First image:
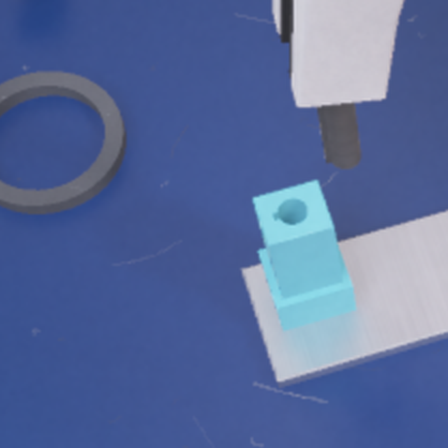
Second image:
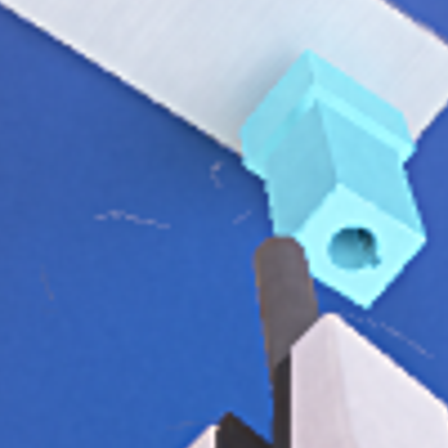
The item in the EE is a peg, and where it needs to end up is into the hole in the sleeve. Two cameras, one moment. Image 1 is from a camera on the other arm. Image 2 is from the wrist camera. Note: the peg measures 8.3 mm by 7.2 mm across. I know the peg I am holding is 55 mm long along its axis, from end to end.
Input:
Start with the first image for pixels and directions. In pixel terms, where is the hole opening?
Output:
(292, 211)

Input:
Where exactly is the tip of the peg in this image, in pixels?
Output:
(345, 156)

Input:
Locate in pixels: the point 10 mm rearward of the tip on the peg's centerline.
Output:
(342, 129)

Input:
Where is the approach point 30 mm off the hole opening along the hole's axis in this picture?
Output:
(276, 135)

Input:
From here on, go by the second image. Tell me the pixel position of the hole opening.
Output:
(353, 248)

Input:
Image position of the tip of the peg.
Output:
(280, 258)

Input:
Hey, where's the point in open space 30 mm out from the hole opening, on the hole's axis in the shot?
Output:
(385, 379)

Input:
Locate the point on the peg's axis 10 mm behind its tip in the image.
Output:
(287, 302)

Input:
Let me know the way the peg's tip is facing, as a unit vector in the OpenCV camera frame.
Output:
[-0.11, -0.35, 0.93]

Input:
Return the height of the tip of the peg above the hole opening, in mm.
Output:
15.2

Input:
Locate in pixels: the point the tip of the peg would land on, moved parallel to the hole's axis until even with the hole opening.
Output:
(270, 198)

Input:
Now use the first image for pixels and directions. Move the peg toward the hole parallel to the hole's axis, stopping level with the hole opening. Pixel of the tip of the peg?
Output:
(351, 194)

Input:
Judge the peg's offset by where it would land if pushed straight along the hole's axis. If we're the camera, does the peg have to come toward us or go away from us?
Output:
toward us

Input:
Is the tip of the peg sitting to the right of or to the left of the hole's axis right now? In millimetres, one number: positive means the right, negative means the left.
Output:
14.5
